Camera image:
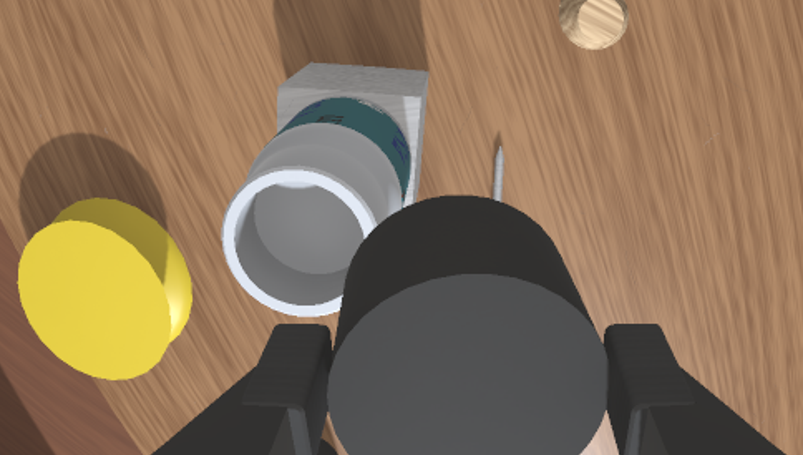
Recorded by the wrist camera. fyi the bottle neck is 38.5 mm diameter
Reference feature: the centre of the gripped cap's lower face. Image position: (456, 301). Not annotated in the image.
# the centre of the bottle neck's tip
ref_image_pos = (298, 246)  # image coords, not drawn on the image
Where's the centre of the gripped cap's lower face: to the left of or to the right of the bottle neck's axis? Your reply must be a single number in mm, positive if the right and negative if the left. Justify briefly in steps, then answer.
Leading end at (456, 301), bottle neck at (298, 246)
Gap along the axis ≈ 30.1 mm
Pushed straight on, it lands at (458, 237)
Its miss has a component of 151.6 px to the right
Scale that way ≈ 4.38 px/mm
Offset = 151.6 / 4.38 = 34.6 mm
Answer: +34.6
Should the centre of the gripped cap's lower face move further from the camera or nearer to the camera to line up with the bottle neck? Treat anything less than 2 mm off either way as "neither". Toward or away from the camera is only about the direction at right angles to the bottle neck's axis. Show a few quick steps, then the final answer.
Leading end at (456, 301), bottle neck at (298, 246)
Gap along the axis ≈ 30.1 mm
Pushed straight on, it lands at (458, 237)
Its miss has a component of 52.5 px nearer to the camera
Scale that way ≈ 4.0 px/mm
Offset = 52.5 / 4.0 = 13.1 mm
Answer: further
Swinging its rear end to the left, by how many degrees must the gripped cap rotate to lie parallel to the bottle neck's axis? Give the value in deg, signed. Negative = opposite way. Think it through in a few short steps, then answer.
Leading end at (456, 301)
30 mm back along its center line: (469, 395)
If it were straight, that would be at (454, 396)
The difference has a component of 14.1 px to the right
At about 6.6 px/mm, that's 14.1 / 6.6 = 2.1 mm
Its rear end leans asin(2.1 / 30) = 4° that way, so its leading end points to the left
Answer: +4
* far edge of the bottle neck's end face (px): (284, 312)
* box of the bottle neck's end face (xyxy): [223, 170, 376, 315]
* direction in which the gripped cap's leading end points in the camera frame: [-0.07, -0.42, 0.91]
